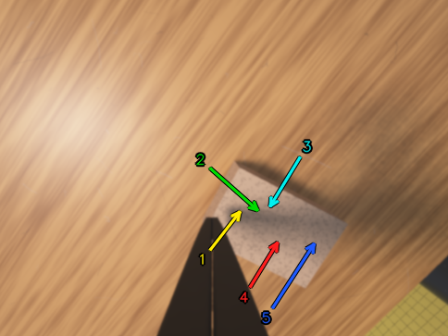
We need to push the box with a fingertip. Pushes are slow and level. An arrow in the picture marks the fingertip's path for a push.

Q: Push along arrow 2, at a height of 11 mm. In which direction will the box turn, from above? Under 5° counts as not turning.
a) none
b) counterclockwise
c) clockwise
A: a
